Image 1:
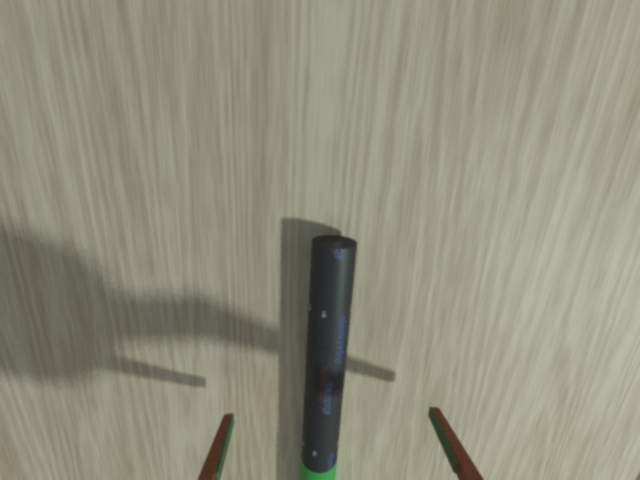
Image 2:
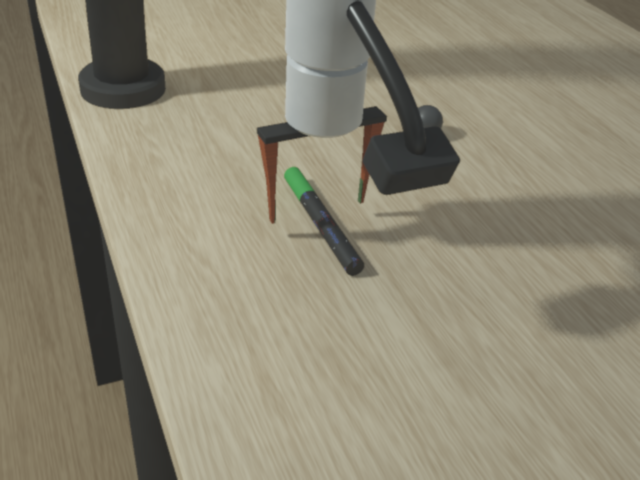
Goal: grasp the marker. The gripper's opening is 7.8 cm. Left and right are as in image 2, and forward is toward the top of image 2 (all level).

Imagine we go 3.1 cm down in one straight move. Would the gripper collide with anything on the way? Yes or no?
Yes
